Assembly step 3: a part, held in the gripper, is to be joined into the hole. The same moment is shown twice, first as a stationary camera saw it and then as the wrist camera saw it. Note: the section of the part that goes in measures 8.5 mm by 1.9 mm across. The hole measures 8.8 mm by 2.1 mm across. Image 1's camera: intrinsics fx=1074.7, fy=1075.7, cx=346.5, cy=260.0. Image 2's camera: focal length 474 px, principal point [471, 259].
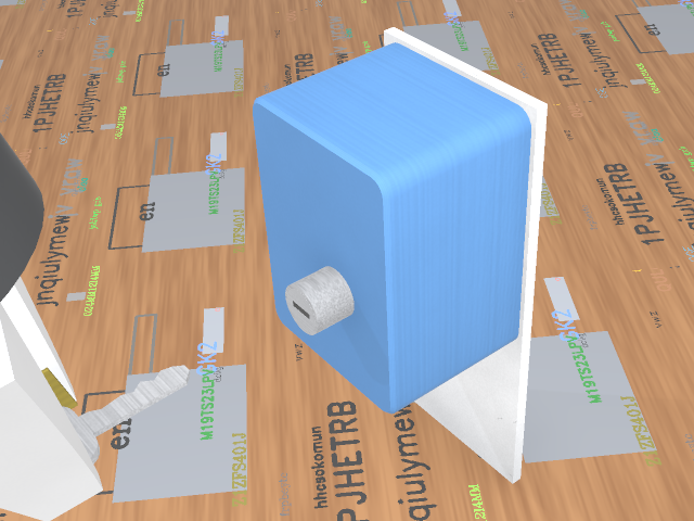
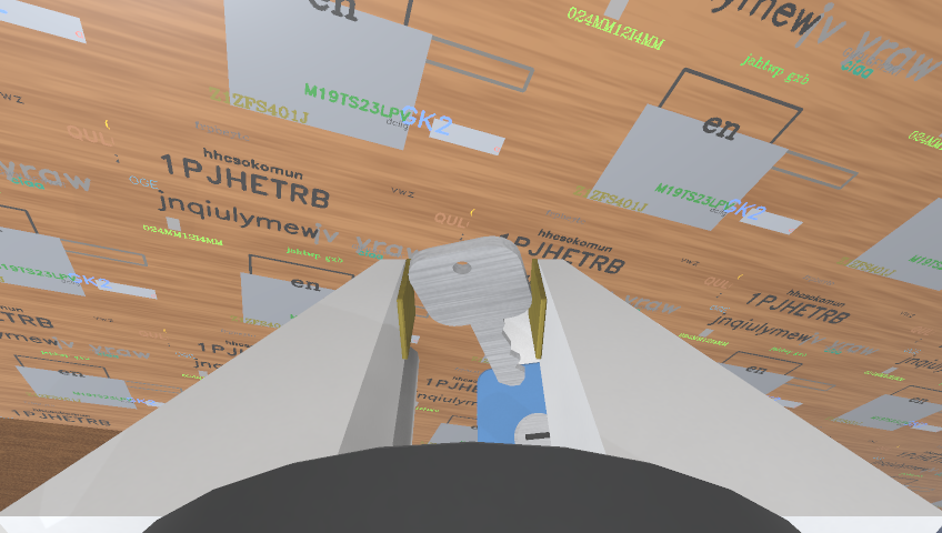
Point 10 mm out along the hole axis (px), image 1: [274, 324]
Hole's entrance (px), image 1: [301, 310]
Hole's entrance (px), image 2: [537, 436]
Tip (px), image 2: [515, 382]
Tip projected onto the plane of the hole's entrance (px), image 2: [537, 436]
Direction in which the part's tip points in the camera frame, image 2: [0.28, 0.67, 0.69]

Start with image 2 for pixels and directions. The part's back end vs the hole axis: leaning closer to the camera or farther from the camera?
Farther
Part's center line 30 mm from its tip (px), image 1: [95, 421]
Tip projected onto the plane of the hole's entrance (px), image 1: [301, 310]
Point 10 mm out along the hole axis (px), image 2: [532, 424]
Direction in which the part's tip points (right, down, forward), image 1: [0.78, -0.43, 0.46]
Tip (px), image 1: [187, 369]

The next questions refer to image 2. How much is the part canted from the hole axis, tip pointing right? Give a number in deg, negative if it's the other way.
0.6
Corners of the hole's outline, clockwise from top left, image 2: [525, 434], [549, 431], [550, 437], [525, 440]

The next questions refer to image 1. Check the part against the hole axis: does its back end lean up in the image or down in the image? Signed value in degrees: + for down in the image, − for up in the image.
1.7
